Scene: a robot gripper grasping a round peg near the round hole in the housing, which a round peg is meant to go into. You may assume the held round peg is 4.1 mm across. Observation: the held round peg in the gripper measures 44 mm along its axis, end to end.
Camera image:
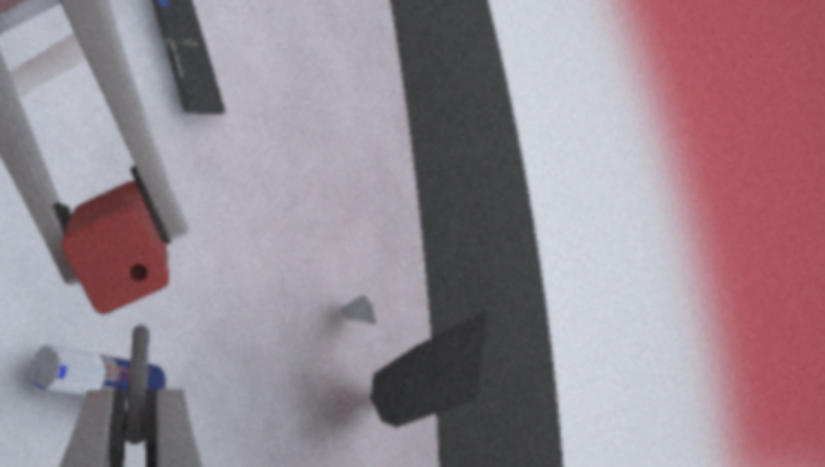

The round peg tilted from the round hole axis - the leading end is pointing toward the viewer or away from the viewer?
Toward
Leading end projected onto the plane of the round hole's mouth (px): x=141, y=312
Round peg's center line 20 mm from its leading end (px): x=138, y=373
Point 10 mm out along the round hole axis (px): x=137, y=286
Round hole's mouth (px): x=138, y=273
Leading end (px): x=141, y=332
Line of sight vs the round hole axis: 18 degrees
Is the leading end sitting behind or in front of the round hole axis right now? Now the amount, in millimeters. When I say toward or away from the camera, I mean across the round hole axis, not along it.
Behind, 10.4 mm
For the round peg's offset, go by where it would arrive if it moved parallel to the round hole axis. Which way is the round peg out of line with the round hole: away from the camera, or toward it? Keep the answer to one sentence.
It is out of line away from the camera.
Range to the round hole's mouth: 20.7 cm
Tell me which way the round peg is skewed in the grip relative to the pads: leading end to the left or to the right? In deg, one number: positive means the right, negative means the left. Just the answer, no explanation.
1
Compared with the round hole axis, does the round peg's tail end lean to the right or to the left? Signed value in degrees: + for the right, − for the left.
-1
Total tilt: 4 degrees
